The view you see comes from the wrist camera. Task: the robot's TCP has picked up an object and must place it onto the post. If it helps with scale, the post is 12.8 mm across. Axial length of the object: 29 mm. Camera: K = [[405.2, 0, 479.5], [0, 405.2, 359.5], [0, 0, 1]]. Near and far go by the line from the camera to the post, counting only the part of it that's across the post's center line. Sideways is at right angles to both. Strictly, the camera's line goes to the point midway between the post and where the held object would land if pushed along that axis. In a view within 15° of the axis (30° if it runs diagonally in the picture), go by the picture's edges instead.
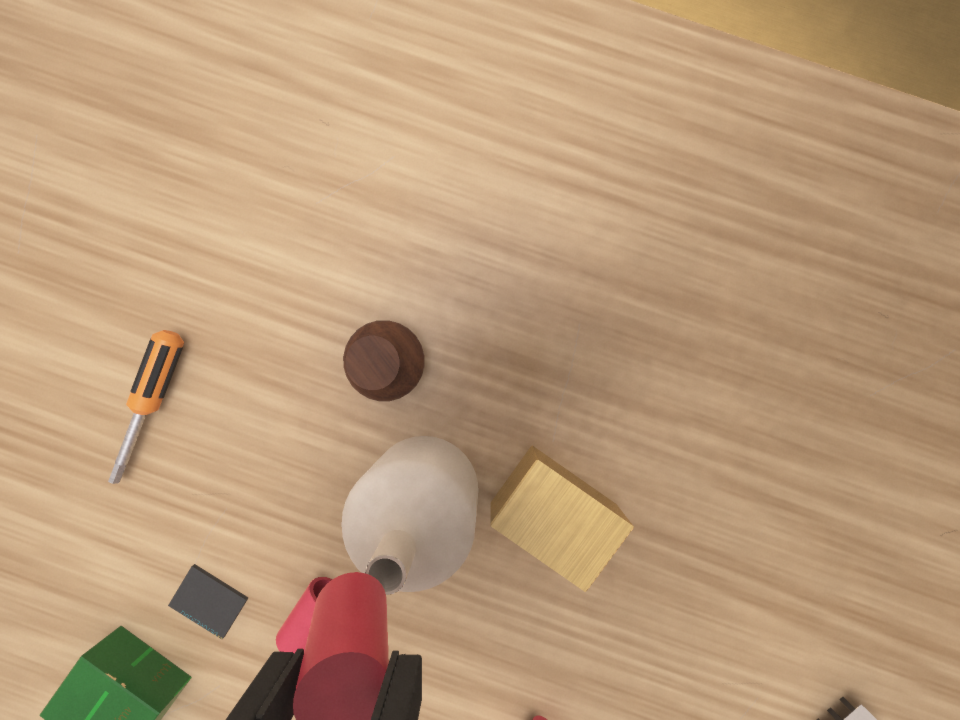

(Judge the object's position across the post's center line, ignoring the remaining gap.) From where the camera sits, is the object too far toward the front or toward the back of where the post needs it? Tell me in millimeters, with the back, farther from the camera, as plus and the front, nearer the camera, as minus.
+3.1 mm

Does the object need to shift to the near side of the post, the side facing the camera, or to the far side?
near

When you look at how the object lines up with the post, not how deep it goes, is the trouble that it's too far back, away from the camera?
Yes

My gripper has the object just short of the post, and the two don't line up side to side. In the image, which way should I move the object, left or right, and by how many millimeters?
Right, 5.1 mm

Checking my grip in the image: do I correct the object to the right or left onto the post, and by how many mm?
Right, 5.1 mm

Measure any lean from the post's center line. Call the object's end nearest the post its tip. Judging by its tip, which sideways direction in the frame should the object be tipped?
Right
